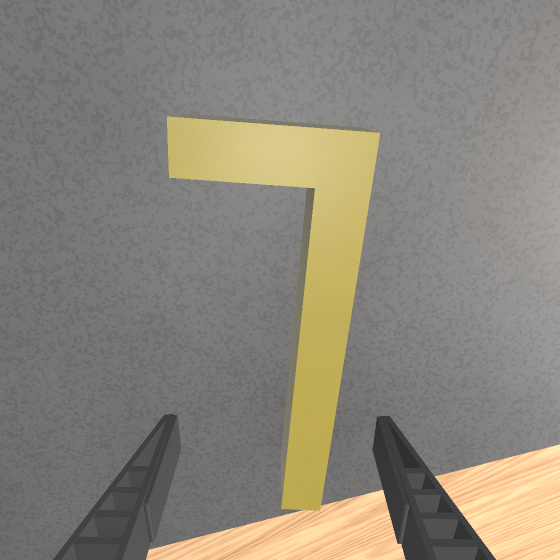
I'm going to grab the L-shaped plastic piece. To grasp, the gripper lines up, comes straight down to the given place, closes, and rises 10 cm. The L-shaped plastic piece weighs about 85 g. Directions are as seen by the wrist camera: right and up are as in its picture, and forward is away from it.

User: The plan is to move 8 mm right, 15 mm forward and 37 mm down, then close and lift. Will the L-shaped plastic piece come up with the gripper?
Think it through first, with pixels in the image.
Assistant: Open fingertips: (206, 505) and (384, 506)
Their height above the table: 27 mm
Way in: clear.
The fingers overlap it by 3 mm from their tips.
Width at the pads: 16 mm
Once gripped, the pads press on it head-on.
Weight: about 85 g
Center of mass: (303, 301), 88 mm horizontally from the middle of where it's gripped
The pads can hold that.
Answer: Yes.

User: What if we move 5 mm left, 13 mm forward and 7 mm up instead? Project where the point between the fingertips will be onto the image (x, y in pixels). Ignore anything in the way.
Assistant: (266, 404)

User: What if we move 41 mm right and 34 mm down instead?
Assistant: (381, 518)

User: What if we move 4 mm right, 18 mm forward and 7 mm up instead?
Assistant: (286, 400)

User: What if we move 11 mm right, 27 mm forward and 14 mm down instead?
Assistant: (301, 440)

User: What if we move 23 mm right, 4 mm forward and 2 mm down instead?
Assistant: (335, 432)

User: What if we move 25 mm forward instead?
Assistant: (277, 411)
